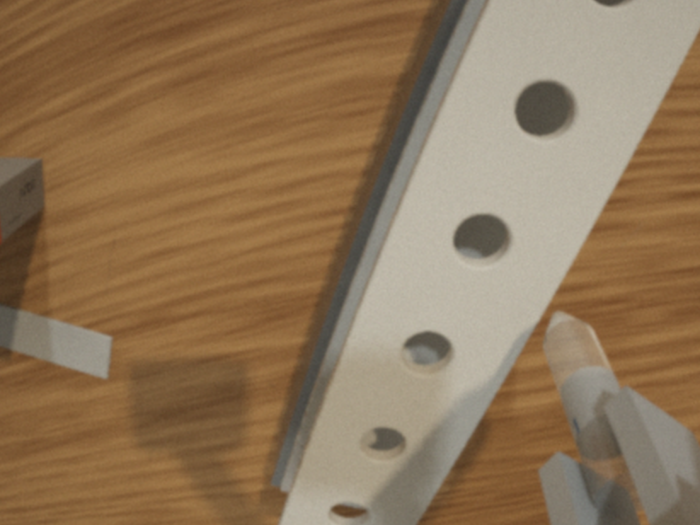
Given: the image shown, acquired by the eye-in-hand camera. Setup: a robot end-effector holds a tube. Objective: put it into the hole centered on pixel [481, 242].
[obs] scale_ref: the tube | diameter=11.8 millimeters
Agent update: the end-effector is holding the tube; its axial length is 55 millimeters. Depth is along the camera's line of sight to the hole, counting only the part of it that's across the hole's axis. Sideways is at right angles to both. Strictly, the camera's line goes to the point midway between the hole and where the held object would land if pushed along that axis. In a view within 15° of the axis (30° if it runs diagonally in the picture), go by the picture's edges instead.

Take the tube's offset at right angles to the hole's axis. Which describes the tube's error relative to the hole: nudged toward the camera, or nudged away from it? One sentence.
It's nudged away from the camera.
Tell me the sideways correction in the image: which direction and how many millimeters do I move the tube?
Left, 8.8 mm
